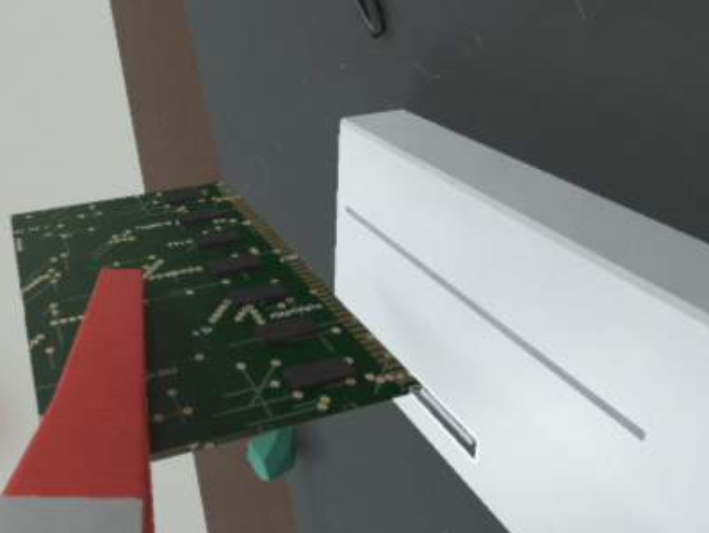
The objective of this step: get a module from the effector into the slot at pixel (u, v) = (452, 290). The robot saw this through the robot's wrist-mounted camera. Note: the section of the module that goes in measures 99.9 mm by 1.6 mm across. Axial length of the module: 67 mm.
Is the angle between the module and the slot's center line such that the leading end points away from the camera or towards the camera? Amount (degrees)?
0°

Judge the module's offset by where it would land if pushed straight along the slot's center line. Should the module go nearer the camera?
Yes

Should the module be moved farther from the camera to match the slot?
No

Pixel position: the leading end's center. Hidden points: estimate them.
(296, 257)

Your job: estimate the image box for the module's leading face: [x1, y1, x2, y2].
[227, 184, 413, 382]

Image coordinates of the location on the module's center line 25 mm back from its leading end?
(200, 275)

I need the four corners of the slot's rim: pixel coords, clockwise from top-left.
(348, 207), (635, 424), (633, 435), (348, 213)

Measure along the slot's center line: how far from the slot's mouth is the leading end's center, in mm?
34.9 mm

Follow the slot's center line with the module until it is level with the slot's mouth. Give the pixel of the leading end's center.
(417, 233)

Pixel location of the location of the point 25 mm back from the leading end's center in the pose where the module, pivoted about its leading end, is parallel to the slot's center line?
(200, 275)

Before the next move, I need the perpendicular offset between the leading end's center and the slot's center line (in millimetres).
16.8
